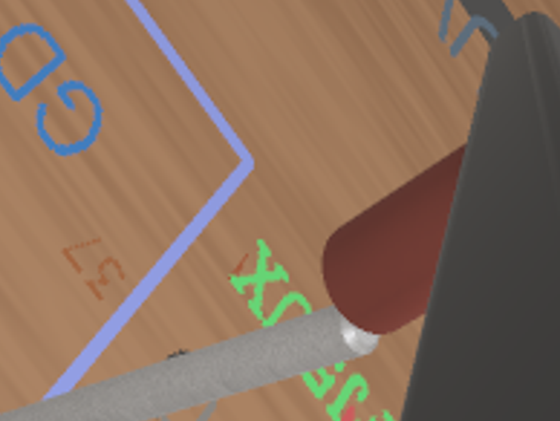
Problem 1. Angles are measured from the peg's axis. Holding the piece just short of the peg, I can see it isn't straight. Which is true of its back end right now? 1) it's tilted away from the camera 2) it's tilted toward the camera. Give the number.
2
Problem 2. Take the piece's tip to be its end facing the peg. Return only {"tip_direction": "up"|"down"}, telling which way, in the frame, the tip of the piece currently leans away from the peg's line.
{"tip_direction": "down"}
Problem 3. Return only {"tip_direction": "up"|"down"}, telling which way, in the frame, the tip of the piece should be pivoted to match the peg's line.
{"tip_direction": "up"}
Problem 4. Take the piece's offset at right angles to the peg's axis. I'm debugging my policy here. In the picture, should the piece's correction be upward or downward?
Downward
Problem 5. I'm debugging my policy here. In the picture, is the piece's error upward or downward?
Upward
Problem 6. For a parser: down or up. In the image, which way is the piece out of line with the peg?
up
